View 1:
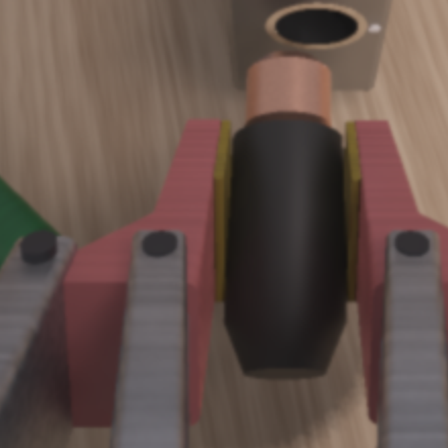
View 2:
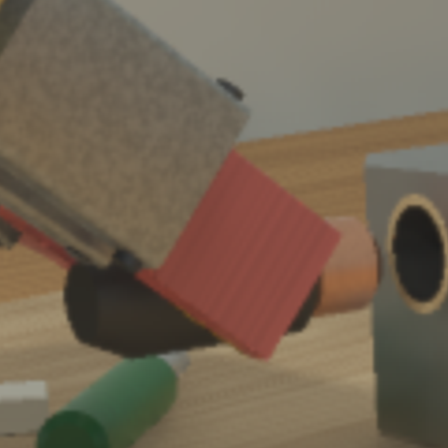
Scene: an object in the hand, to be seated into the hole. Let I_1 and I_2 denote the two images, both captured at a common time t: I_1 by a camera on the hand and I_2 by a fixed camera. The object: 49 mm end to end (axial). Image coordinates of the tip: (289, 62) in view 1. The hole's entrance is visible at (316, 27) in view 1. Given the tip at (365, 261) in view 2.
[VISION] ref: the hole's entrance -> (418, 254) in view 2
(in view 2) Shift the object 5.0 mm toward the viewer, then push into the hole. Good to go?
Yes. It's already straight, so go ahead.
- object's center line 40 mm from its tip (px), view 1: (285, 306)
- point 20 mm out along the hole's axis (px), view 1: (317, 134)
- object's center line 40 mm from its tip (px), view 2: (136, 295)
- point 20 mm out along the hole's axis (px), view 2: (306, 270)
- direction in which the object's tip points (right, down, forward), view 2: [0.93, -0.17, 0.34]
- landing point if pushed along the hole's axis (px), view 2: (402, 256)
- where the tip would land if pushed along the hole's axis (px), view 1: (289, 28)
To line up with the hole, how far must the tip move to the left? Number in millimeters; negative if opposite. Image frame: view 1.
-4.9
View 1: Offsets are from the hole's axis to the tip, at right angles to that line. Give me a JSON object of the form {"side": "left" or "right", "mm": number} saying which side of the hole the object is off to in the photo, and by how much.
{"side": "left", "mm": 4.9}
